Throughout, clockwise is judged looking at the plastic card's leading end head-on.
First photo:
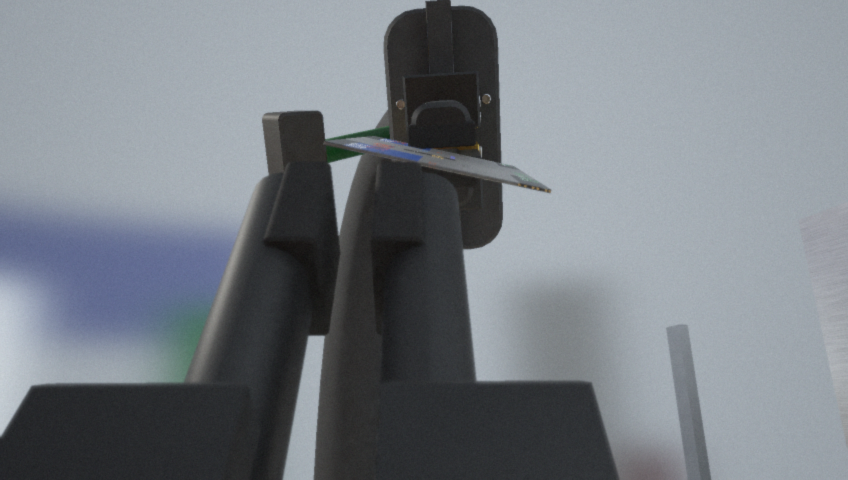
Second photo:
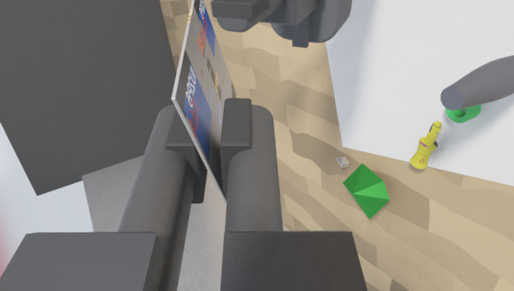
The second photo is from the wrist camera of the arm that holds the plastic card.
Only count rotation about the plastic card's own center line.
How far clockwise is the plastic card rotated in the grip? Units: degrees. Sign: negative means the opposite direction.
15
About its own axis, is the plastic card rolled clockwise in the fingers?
Yes
